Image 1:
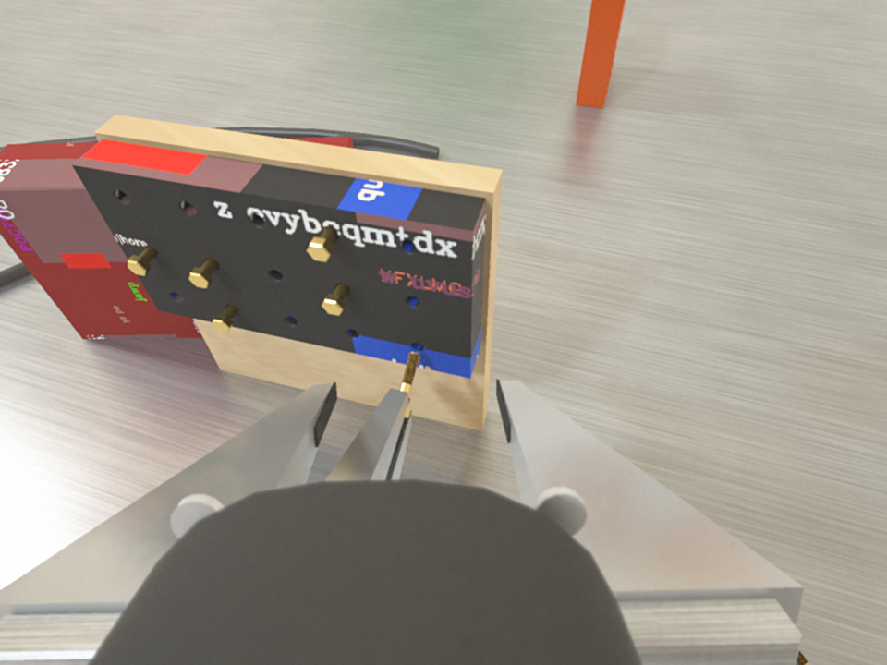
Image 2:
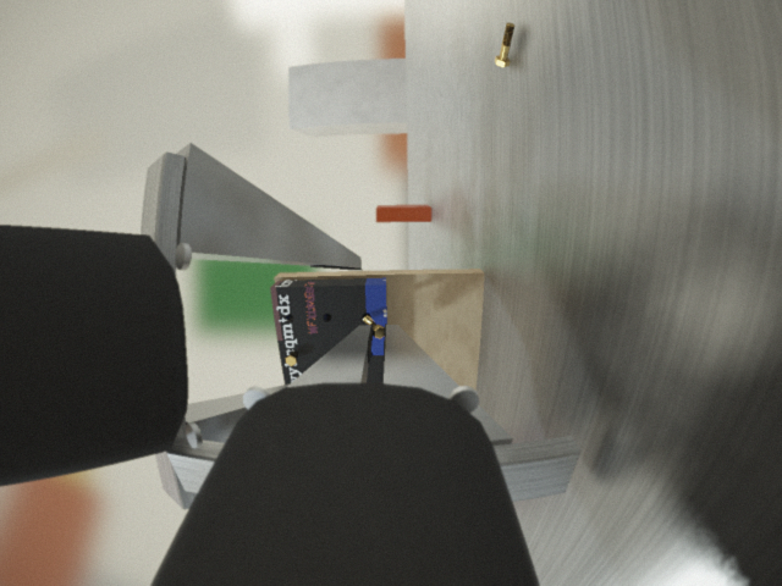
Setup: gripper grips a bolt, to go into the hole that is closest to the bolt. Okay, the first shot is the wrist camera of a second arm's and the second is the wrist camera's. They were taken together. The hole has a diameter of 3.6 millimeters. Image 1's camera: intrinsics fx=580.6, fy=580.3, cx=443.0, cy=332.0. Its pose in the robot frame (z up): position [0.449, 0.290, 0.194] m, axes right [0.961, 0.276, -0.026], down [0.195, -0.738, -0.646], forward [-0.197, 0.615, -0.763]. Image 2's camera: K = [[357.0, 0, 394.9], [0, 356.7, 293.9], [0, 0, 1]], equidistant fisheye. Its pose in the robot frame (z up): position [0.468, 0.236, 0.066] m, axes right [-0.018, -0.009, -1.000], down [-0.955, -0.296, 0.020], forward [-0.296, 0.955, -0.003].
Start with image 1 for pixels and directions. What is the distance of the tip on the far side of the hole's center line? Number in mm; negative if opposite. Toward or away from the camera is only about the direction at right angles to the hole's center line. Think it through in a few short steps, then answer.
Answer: Image 1: tip at [415, 353], hole at [417, 348]
Image 2: tip at [366, 318], hole at [367, 317]
Let g be the gap along the axis, d the offset away from image 1's camera, and s the offset to the right in image 1
s ≈ 0.0 mm
In image 1 it looks 1.6 mm out along the axis: 0.81 g + 0.58 d = 1.6
In image 2 it looks 0.0 mm across the axis (right is positive): 1.0 d + 0.08 s = 0.0
Solving: g = 2.0 mm, d = 0.0 mm
So: 0.0

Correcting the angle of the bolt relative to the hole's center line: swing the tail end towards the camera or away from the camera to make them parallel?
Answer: towards

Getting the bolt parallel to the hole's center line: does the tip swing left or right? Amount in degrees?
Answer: right, 7°
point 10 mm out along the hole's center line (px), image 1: [405, 378]
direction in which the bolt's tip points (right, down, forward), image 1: [0.24, -0.93, 0.29]
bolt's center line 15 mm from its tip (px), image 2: [378, 331]
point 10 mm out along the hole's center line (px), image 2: [365, 326]
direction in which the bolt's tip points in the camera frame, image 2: [-0.38, -0.26, 0.89]
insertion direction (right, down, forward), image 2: [-0.01, -0.30, 0.96]
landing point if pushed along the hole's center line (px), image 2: [367, 317]
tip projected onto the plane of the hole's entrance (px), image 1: [417, 348]

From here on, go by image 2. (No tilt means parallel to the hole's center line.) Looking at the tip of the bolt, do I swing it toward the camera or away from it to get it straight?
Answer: Toward
